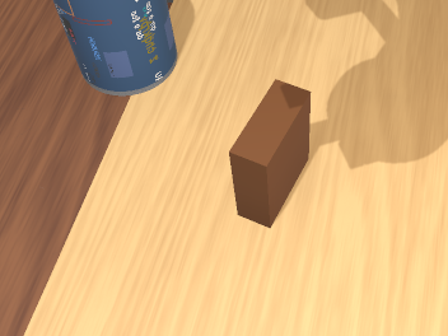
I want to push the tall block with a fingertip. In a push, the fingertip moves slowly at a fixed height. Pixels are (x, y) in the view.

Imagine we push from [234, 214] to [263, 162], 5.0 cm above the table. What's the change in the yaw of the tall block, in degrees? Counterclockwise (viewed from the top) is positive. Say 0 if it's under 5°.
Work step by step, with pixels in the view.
In the view, it goes mostly up.
The center of mass is at [272, 155]. Projected to the push's height, it's at [272, 142].
The push's line passes through the center of mass.
Pushing up, through the center of mass, slides it with almost no turn.
Answer: 0
